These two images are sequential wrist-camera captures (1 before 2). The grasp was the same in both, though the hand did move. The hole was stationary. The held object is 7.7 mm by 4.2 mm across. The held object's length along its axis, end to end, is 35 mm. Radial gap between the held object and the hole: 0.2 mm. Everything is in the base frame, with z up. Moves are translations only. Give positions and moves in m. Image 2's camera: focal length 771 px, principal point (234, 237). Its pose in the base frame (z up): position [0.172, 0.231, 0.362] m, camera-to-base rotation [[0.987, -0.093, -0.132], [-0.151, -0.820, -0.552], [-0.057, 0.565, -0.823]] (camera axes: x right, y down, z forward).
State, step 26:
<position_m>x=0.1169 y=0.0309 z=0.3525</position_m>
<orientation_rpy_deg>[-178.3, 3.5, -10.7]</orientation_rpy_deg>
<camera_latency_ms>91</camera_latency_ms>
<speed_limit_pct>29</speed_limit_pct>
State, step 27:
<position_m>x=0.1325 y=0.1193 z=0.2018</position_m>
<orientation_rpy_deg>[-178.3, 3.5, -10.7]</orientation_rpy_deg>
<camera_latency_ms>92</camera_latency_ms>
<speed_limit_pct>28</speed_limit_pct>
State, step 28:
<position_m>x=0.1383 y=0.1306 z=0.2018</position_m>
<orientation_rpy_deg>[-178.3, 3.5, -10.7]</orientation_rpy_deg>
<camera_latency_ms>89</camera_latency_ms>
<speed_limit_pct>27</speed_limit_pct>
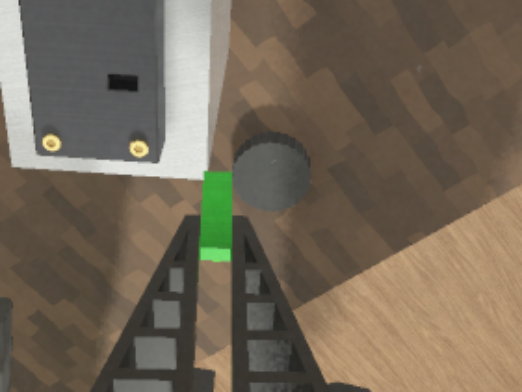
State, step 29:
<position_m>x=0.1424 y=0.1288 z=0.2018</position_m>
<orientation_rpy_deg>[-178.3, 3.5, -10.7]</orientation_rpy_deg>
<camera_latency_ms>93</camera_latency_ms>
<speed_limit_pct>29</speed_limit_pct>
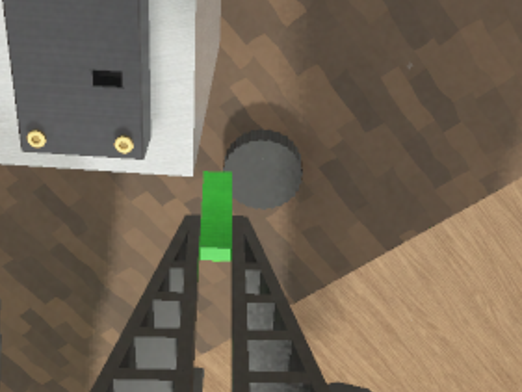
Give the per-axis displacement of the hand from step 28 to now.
x=0.0041 y=-0.0018 z=0.0000
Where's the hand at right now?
x=0.1424 y=0.1288 z=0.2018
